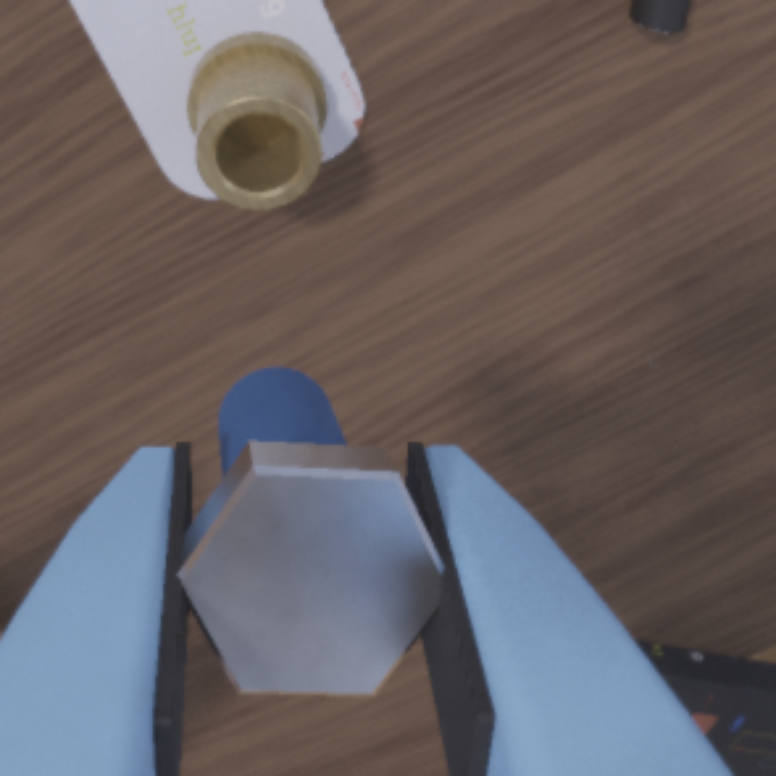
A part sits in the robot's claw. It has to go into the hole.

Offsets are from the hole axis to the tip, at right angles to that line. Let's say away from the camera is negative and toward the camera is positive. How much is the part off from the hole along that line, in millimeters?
+6.3 mm
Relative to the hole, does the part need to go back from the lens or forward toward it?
Back from the lens, 6.3 mm.
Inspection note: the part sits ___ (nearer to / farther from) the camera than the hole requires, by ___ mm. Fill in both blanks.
Nearer to, 6.3 mm
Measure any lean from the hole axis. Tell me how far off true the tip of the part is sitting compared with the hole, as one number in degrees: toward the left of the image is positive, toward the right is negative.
3°
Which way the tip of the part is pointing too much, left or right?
It points too much to the left.
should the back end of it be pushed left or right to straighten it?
left
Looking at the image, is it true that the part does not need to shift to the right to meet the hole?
Yes
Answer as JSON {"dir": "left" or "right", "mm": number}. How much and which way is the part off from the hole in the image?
{"dir": "right", "mm": 0.8}
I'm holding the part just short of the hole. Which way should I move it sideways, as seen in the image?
Left.
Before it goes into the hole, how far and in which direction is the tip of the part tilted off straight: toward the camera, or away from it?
22° away from the camera
